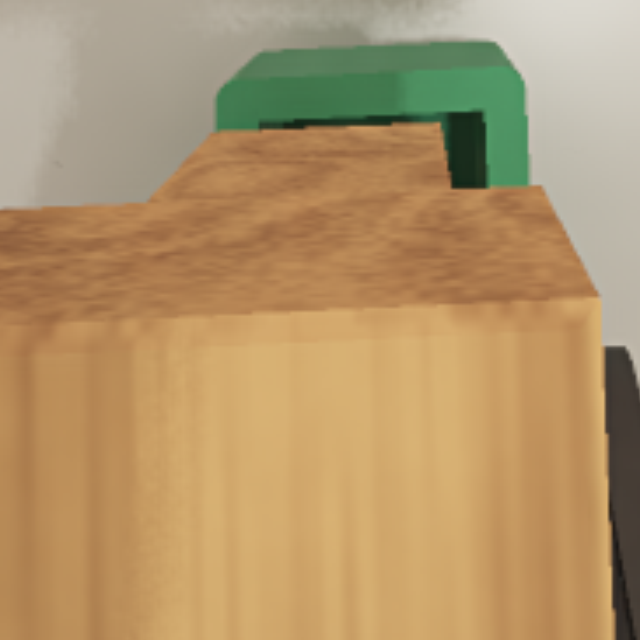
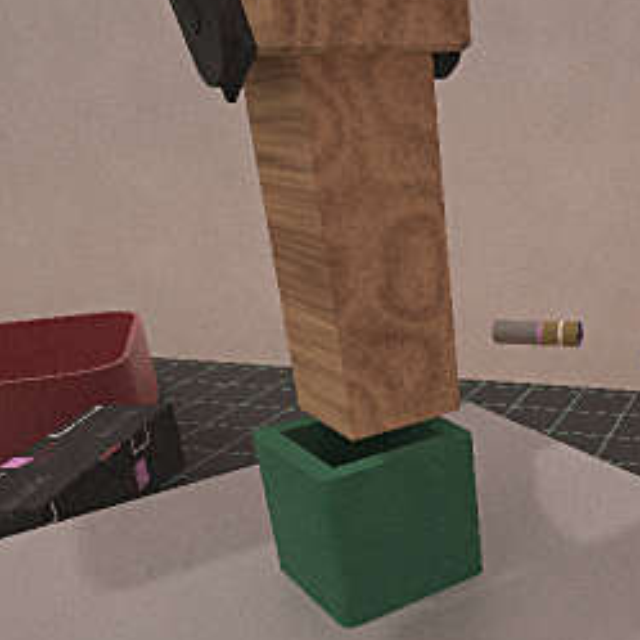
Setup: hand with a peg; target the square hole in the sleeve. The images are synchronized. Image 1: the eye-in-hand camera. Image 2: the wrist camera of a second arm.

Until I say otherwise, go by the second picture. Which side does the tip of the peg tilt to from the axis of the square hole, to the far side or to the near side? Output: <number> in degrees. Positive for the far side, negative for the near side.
1

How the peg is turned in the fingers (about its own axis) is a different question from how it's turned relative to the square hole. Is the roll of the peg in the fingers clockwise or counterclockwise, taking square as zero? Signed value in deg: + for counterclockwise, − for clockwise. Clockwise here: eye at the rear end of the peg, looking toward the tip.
0

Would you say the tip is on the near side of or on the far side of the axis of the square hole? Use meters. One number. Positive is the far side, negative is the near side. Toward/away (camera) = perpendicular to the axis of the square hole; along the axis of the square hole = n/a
0.002

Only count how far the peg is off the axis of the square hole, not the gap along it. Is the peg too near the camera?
No
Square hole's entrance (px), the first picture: (376, 231)
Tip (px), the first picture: (329, 243)
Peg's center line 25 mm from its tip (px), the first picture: (313, 307)
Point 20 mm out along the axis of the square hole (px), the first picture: (371, 278)
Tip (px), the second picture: (379, 408)
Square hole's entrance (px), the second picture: (360, 432)
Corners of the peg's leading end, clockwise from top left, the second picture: (299, 407), (401, 381), (460, 409), (352, 441)
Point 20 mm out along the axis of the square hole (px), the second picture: (346, 336)
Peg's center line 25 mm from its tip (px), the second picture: (363, 285)
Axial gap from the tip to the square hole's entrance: 0.004 m
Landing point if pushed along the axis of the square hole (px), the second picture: (381, 426)
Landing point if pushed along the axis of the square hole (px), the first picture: (331, 235)

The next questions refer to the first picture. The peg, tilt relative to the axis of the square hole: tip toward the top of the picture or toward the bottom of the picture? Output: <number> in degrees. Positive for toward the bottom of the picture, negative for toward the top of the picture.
1
